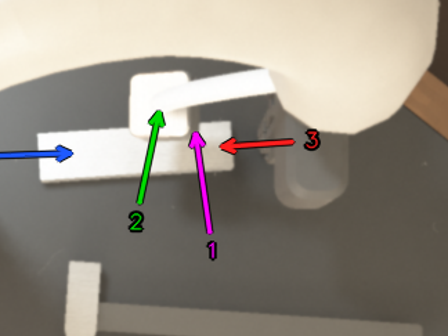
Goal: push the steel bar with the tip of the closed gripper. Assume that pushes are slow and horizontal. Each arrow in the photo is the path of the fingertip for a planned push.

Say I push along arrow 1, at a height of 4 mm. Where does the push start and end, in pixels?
From [209, 232] to [195, 134]

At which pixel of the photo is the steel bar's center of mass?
[135, 152]

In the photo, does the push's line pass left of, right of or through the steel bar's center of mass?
Right of it

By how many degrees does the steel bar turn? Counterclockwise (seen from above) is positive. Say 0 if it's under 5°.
26
